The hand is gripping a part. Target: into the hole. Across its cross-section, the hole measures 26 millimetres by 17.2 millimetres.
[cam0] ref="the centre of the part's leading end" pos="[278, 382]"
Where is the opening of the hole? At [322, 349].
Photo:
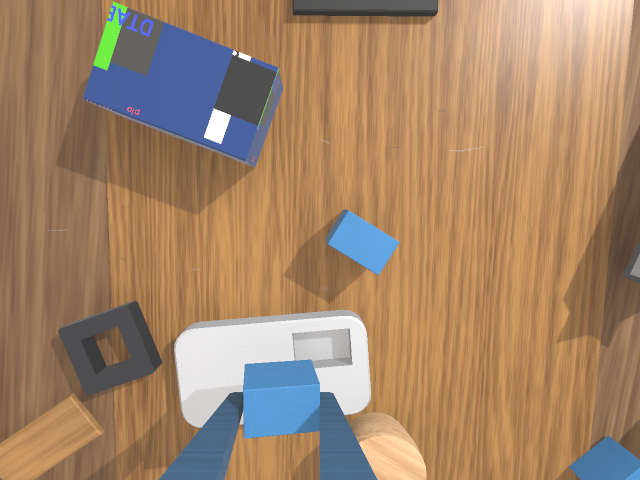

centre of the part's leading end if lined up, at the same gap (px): [325, 375]
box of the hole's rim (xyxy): [292, 328, 352, 370]
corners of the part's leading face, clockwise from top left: [244, 363], [311, 359], [311, 400], [245, 405]
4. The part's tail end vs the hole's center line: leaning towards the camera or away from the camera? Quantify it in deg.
1 degree towards
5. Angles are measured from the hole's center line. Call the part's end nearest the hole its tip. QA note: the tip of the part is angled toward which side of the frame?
Left
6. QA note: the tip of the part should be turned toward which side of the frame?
Right
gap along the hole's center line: 26.3 mm
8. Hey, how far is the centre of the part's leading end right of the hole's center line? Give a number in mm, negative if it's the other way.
-17.6
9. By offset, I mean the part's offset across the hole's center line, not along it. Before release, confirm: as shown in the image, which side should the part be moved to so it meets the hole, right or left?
Right
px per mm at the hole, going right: 2.2
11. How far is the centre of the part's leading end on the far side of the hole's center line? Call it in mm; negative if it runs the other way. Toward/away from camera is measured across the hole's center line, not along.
3.1
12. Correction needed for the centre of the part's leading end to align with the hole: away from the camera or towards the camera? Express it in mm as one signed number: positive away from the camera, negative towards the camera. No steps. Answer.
-3.1
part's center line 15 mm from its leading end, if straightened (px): [275, 402]
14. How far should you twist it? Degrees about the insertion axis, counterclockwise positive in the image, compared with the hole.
+4
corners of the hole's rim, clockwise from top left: [292, 333], [349, 328], [352, 364], [295, 370]
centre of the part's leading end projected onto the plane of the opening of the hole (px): [283, 354]
